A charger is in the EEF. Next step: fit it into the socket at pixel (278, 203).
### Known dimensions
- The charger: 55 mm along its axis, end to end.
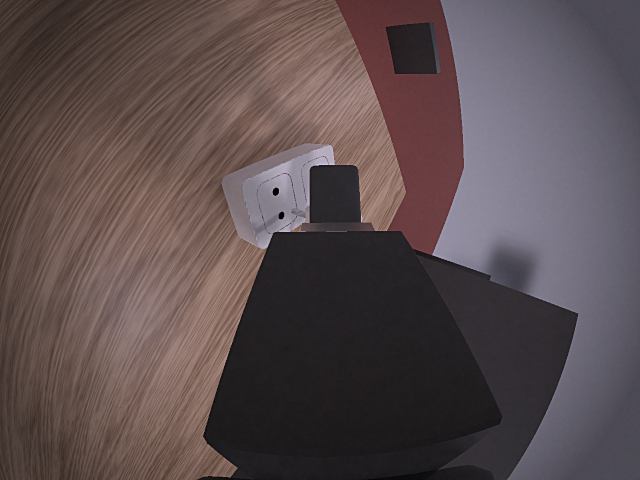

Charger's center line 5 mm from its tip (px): [298, 224]
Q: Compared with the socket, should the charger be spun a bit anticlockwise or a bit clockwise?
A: anticlockwise
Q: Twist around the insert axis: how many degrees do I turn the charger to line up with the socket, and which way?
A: 10°, counterclockwise
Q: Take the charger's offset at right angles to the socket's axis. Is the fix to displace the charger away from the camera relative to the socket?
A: No
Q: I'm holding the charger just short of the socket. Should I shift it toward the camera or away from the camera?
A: I should shift it toward the camera.
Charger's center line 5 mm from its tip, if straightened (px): [298, 224]
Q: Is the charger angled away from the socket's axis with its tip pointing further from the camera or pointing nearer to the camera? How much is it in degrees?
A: 0°
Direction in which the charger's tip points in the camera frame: [-0.75, -0.28, 0.60]
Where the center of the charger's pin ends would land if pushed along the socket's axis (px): [289, 221]
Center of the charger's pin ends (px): [293, 223]
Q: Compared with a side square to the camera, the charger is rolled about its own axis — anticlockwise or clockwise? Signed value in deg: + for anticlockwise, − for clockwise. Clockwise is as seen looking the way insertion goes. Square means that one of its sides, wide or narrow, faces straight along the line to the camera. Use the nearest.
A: 32
